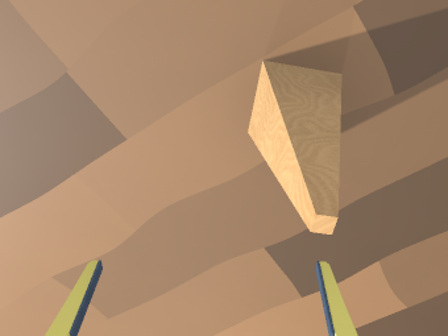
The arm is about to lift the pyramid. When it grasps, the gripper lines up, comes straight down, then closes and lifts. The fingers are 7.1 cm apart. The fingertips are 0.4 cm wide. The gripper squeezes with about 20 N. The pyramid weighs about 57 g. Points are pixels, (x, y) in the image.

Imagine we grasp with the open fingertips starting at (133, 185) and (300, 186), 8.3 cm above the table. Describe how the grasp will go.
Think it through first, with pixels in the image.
Way in: a finger hits the pyramid at (310, 230).
Answer: A finger hits the pyramid on the way in.
